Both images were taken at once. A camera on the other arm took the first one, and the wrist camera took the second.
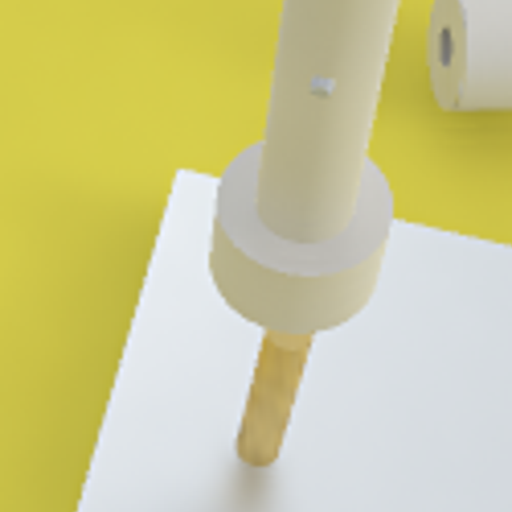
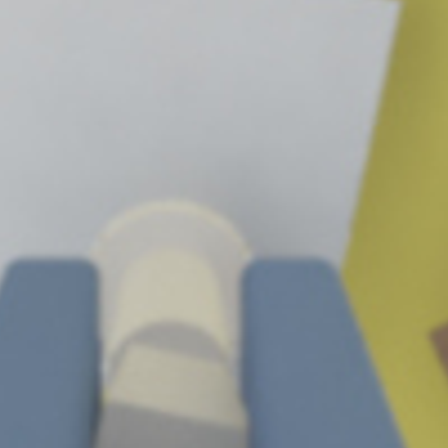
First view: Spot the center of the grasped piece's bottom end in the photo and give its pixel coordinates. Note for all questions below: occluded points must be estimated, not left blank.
(293, 264)

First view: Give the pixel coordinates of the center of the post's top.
(290, 329)

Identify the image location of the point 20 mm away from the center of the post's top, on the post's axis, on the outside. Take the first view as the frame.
(322, 214)

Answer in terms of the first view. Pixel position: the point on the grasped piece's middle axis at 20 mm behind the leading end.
(315, 143)

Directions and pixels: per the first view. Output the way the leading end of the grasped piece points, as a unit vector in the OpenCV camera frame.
[0.09, 0.53, 0.84]

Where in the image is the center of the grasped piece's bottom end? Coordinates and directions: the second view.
(170, 284)

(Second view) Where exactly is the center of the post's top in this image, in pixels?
(174, 262)

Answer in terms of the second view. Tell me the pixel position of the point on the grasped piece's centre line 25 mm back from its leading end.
(170, 320)

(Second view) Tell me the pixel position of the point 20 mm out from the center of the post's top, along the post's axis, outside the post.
(166, 275)

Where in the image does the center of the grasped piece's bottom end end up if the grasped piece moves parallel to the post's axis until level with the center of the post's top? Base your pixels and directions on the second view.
(174, 276)

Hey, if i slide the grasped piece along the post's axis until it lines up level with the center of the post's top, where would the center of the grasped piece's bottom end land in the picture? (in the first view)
(276, 329)

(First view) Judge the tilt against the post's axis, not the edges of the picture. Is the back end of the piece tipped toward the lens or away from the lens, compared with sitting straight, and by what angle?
Toward the lens, 3.1°

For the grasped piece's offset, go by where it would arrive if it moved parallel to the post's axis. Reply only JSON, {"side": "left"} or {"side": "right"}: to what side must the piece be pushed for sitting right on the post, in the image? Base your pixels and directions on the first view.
{"side": "right"}

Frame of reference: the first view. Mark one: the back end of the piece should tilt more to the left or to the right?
right
